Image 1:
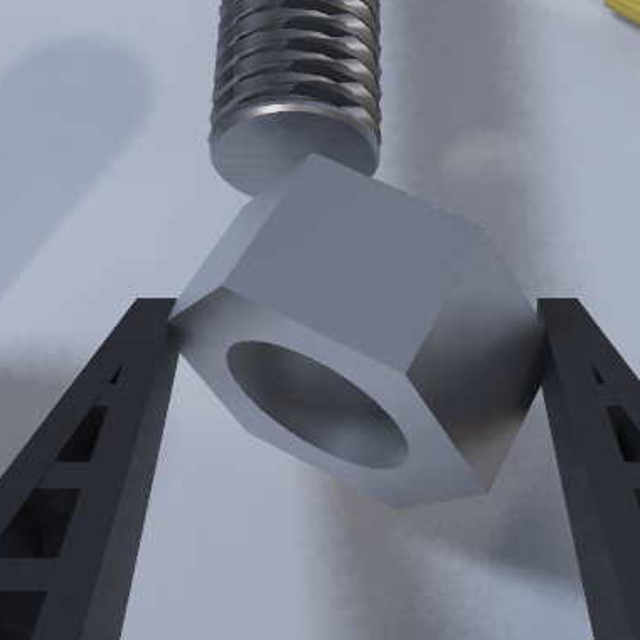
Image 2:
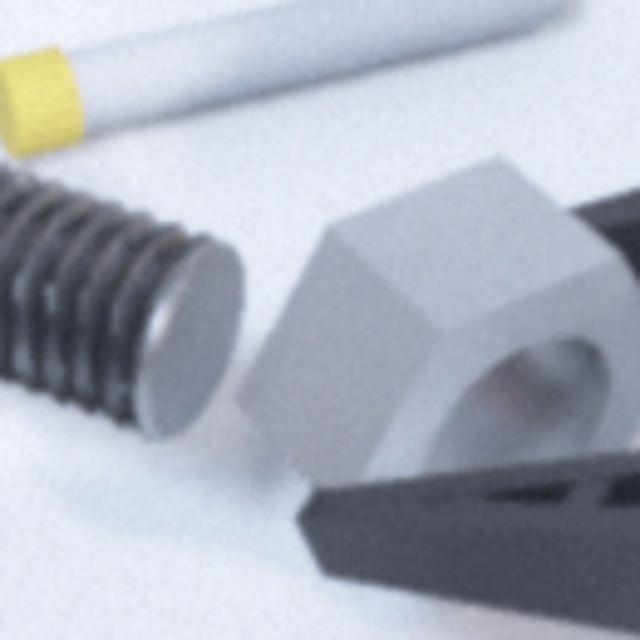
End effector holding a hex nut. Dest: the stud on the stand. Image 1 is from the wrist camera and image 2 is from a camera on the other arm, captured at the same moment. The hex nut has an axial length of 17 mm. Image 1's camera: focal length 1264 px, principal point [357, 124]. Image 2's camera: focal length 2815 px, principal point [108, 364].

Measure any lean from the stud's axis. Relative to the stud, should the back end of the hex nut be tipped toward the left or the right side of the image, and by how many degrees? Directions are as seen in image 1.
Toward the right side, 28 degrees

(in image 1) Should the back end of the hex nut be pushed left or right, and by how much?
Right, 28°

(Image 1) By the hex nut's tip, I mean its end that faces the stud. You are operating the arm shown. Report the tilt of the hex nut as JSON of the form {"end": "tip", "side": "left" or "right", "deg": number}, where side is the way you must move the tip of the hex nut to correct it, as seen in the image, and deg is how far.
{"end": "tip", "side": "left", "deg": 28}

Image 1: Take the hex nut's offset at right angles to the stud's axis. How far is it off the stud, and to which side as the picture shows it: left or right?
11.0 mm to the right
